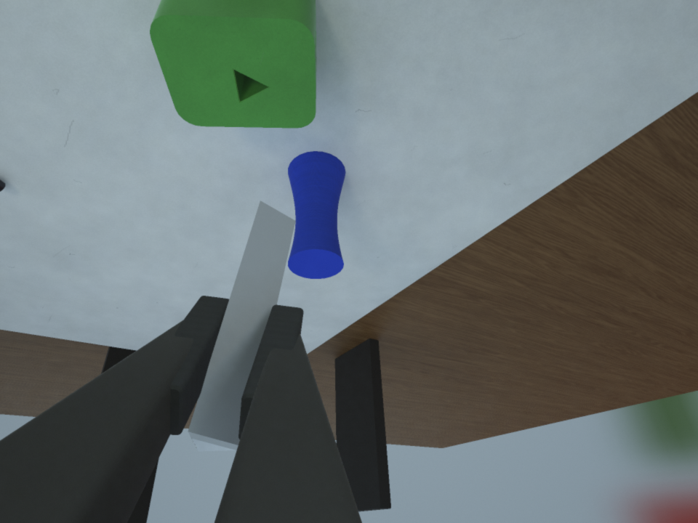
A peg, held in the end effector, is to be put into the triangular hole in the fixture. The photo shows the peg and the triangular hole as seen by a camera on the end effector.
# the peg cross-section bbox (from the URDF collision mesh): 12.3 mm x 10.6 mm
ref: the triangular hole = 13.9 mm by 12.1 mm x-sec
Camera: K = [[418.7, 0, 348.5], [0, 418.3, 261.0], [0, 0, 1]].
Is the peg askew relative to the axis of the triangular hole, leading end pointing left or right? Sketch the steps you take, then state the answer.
Leading end at (272, 215)
50 mm back along its center line: (230, 368)
If it were straight, that would be at (259, 378)
The difference has a component of 30.5 px left
At about 4.37 px/mm, that's 30.5 / 4.37 = 7.0 mm
Its tail end leans asin(7.0 / 50) = 8° that way, so its leading end points right
Final answer: right
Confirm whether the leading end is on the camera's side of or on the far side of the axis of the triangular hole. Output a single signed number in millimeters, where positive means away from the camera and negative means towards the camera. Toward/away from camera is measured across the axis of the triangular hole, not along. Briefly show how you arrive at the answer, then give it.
Leading end at (272, 215), triangular hole at (247, 87)
Gap along the axis ≈ 64.4 mm
Pushed straight in, it lands at (283, 85)
Its miss has a component of 9.3 px towards the camera
Scale that way ≈ 2.25 px/mm
Offset = 9.3 / 2.25 = 4.1 mm
Final answer: -4.1
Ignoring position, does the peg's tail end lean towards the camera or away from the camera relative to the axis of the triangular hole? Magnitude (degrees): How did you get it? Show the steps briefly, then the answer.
If it were straight, the peg would be seen about 51° from end-on
It's seen about 47° from end-on
Its tail end leans 51 - 47 = 4° towards the camera, so its leading end points away from the camera
Final answer: towards, 4°
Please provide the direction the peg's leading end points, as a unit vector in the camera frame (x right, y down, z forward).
[0.08, -0.77, 0.63]
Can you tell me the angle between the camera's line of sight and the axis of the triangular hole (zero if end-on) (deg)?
36°
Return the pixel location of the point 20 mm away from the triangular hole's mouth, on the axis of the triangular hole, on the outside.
(242, 121)
